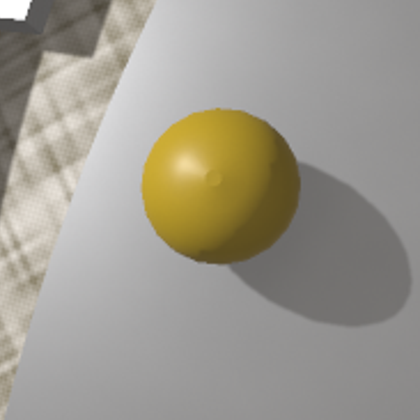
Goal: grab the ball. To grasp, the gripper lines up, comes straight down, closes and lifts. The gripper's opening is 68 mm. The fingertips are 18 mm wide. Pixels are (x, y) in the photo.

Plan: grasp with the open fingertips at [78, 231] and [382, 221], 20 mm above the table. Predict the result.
It's held firmly, and lifts cleanly.
